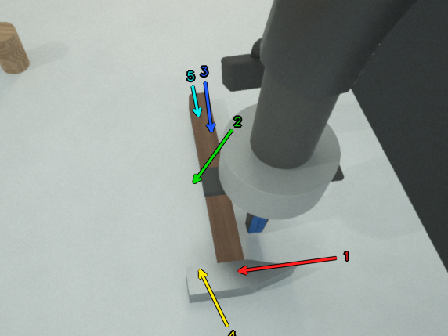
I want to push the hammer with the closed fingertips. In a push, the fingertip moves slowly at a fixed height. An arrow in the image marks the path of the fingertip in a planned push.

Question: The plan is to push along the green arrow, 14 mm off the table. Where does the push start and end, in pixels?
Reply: From [231, 130] to [194, 182]

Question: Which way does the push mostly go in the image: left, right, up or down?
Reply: down

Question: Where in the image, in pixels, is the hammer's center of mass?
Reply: [228, 265]

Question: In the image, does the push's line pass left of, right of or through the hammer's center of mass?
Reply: Left of it

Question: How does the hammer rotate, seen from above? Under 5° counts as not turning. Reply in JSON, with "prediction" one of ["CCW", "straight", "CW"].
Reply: {"prediction": "CCW"}
